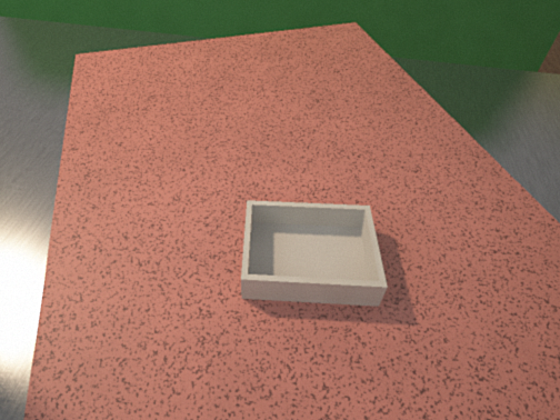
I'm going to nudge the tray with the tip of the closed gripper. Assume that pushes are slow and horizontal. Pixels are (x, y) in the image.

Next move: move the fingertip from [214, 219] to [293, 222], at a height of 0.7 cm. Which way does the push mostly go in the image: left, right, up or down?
right

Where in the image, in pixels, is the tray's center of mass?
[308, 252]

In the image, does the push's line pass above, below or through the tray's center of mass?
Above it

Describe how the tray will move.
It slides, and turns clockwise by about 30° (seen from above).
